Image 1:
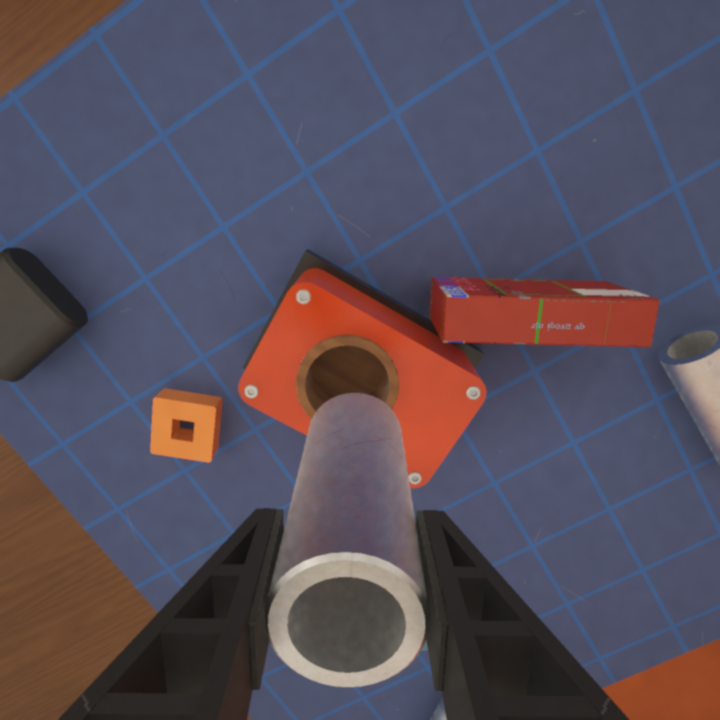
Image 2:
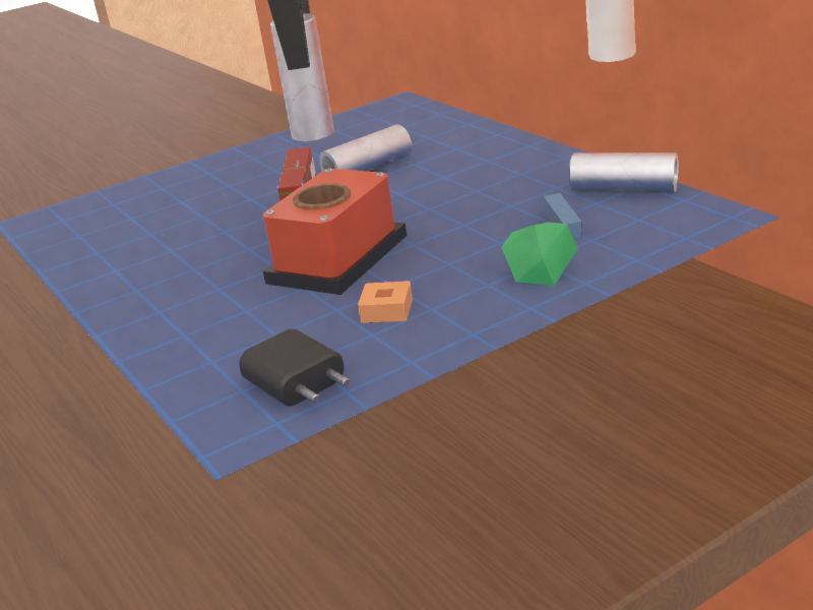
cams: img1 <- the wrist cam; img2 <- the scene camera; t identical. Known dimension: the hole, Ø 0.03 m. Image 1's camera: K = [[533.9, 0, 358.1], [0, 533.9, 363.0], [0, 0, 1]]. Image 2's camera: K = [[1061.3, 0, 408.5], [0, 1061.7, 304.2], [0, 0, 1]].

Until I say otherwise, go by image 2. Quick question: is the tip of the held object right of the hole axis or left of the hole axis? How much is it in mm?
right, 1.4 mm

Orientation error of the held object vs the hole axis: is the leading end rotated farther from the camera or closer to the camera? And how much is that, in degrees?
0°

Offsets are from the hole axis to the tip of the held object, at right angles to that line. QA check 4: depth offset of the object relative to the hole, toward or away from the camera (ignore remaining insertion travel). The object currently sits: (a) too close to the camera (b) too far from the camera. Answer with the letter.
b

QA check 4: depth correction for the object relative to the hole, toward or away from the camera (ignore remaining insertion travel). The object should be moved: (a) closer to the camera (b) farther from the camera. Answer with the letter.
a
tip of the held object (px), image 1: [355, 436]
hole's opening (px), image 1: [347, 386]
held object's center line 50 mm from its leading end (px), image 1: [350, 547]
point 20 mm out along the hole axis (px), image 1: [345, 407]
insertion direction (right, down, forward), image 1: [0.01, -0.30, 0.95]
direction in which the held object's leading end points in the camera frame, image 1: [0.01, -0.30, 0.95]
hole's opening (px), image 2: [321, 194]
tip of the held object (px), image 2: [312, 133]
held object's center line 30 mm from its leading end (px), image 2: [304, 85]
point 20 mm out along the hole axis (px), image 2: [316, 164]
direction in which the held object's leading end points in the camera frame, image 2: [0.13, 0.87, 0.47]
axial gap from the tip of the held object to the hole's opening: 39.1 mm
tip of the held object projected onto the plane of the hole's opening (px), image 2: [323, 192]
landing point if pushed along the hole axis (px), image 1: [357, 389]

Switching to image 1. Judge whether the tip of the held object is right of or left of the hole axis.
right

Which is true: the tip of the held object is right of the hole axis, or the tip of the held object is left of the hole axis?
right

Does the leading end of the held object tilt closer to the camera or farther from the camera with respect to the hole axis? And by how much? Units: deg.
0°
